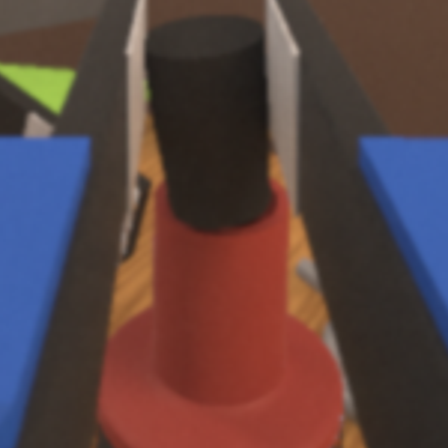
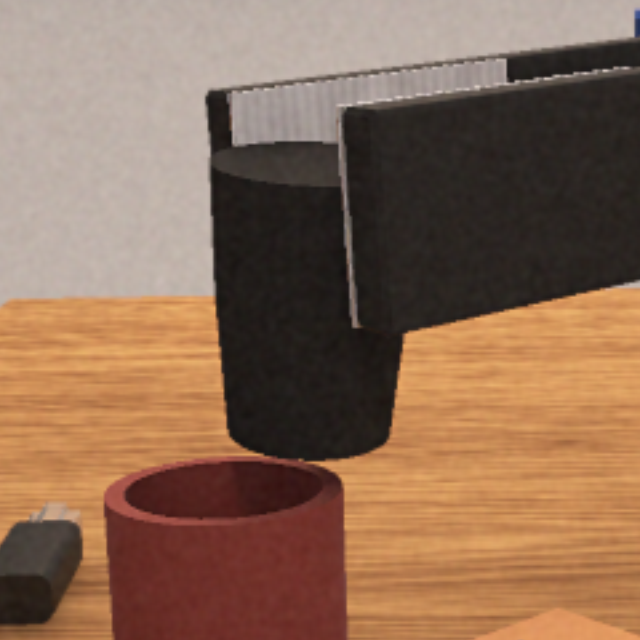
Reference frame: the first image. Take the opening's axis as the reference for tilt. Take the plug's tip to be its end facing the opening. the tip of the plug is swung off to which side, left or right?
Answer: right

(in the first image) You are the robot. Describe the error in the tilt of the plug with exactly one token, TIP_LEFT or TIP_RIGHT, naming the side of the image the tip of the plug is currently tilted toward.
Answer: TIP_RIGHT

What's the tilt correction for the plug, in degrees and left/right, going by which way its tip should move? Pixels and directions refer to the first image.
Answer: 7° left

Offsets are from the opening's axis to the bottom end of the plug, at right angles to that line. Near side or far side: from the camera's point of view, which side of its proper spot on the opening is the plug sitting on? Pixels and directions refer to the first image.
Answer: Near side

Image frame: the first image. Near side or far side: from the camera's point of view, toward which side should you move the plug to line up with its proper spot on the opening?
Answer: Far side
